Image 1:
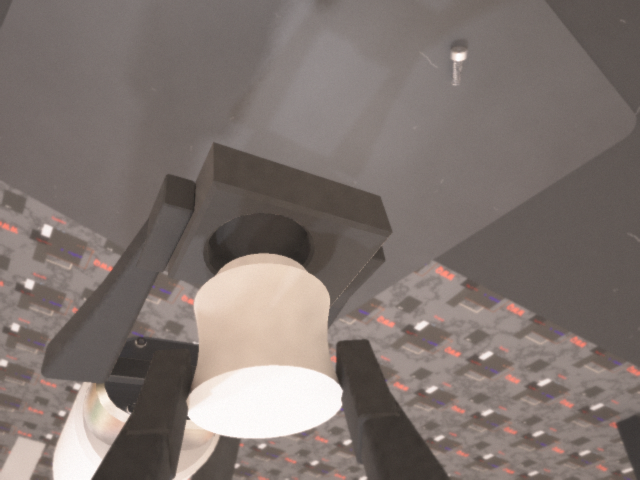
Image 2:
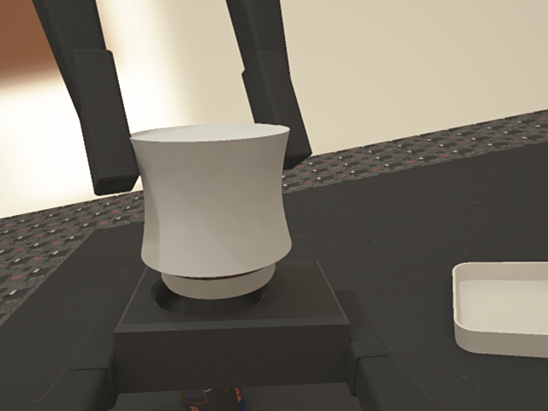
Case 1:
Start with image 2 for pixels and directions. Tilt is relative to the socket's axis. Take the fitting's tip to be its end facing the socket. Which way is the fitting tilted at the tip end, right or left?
Right
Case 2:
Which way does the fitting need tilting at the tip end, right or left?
Left
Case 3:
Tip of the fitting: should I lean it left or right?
Left.
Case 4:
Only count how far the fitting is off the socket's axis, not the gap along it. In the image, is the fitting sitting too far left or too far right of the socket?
Right
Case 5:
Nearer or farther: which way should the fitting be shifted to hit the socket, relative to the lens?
Farther
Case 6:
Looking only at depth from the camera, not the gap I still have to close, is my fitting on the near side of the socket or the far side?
It's on the near side.
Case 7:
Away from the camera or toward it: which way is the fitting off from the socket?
toward
